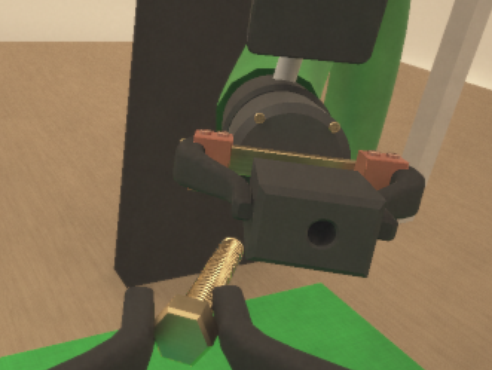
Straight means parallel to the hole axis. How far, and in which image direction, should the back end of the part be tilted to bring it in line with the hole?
11° to the right
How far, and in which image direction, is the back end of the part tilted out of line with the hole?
11° to the left
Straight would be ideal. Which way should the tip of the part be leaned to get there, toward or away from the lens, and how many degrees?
Toward the lens, 5°
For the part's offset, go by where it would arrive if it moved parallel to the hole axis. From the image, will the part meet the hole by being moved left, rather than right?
No
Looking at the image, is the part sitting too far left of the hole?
Yes
